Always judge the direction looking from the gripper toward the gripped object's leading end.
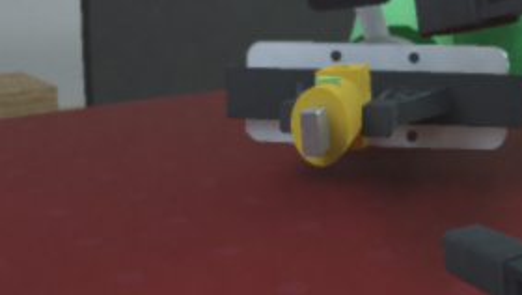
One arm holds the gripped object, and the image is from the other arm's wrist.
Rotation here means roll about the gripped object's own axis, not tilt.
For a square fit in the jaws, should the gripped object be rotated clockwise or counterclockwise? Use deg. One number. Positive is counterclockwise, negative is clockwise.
4
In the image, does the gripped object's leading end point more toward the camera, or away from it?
Toward
